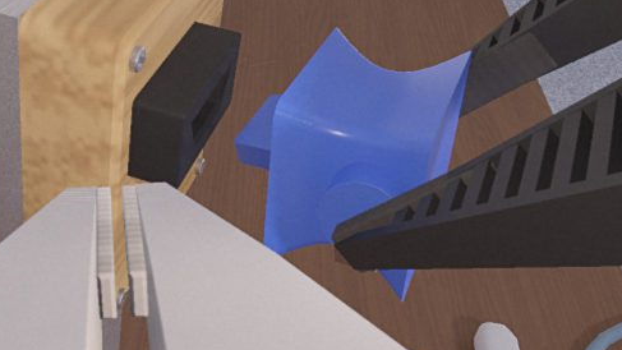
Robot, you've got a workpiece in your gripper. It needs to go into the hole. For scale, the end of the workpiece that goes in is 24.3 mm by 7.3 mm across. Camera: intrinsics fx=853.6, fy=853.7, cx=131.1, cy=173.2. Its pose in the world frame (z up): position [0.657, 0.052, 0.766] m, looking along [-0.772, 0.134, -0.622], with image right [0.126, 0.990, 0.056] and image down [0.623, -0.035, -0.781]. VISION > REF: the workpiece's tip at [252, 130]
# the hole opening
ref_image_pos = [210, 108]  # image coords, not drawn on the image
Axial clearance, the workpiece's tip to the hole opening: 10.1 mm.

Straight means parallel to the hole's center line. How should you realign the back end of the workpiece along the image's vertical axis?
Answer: Tilt it down
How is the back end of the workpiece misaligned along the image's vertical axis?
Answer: Tilted up
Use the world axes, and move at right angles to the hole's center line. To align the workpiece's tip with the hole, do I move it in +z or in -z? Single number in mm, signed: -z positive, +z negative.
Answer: -2.6
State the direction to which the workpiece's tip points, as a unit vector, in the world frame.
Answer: [-0.56, -0.82, -0.12]
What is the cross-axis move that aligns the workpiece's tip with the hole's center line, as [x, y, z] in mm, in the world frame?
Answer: [-0.1, 0.1, 2.6]
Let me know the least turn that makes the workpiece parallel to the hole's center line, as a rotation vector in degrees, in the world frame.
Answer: [-6, 3, 4]
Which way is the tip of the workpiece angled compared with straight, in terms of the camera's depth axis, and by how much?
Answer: Away from the camera, 7°
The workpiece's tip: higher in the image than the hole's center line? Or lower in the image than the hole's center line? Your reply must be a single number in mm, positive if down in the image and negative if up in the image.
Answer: 2.2
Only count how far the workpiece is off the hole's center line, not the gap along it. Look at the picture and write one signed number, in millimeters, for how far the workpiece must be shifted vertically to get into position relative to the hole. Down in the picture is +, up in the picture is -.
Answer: -2.2 mm
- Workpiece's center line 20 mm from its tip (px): [340, 150]
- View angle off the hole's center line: 78°
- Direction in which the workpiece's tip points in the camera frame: [-0.89, -0.23, 0.40]
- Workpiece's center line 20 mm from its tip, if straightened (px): [340, 155]
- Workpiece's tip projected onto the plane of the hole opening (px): [209, 118]
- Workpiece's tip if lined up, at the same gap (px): [253, 120]
